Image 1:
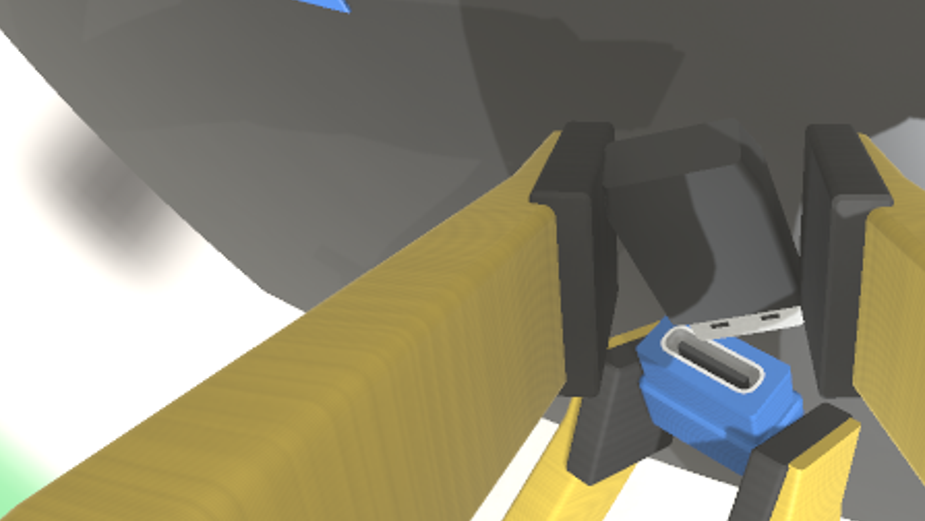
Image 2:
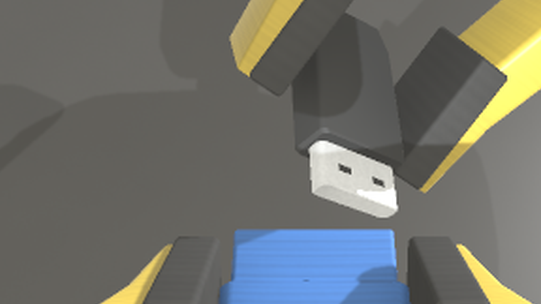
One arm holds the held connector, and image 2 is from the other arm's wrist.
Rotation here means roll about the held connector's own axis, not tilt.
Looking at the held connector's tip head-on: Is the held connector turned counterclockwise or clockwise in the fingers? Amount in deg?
clockwise, 1.6 degrees
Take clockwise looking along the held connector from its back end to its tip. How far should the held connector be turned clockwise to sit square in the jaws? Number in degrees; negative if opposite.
1.6
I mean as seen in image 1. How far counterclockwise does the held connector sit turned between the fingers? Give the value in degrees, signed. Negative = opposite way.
1.6
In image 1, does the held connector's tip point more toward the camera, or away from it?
away
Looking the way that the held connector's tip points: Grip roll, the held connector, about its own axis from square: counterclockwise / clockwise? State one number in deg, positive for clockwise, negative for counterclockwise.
-1.6
